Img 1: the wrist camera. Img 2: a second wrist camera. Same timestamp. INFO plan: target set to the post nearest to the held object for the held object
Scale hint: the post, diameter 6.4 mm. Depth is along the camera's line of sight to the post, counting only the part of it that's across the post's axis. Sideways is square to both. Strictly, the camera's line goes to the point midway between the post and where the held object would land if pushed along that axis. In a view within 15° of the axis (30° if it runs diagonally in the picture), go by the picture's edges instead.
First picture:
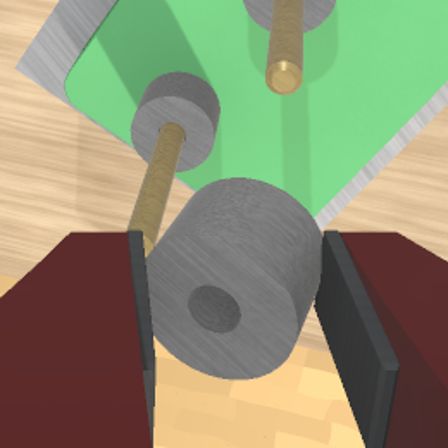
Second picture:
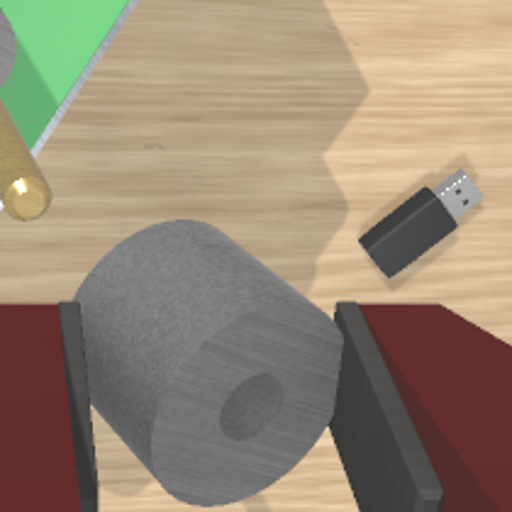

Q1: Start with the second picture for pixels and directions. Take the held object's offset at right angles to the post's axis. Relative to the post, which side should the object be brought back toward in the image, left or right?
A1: Left

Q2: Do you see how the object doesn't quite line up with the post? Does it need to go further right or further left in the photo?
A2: It needs to go further left.

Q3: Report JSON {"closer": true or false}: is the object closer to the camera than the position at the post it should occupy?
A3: {"closer": true}

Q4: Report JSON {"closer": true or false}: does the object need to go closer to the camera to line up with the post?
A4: {"closer": false}

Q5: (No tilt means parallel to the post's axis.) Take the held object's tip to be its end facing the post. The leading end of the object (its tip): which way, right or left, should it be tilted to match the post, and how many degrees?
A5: Right, 12°

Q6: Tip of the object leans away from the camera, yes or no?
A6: No

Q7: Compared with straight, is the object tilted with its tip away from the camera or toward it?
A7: It's tilted with its tip toward the camera.
